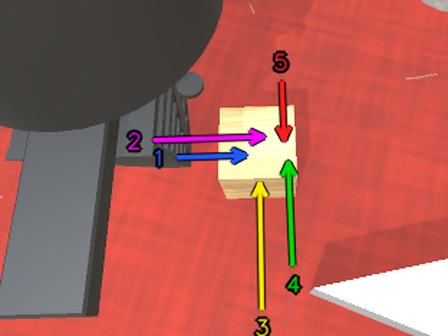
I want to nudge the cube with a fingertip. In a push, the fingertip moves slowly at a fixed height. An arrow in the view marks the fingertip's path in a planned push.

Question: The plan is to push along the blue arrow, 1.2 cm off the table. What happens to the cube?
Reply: It slides along with almost no turn.
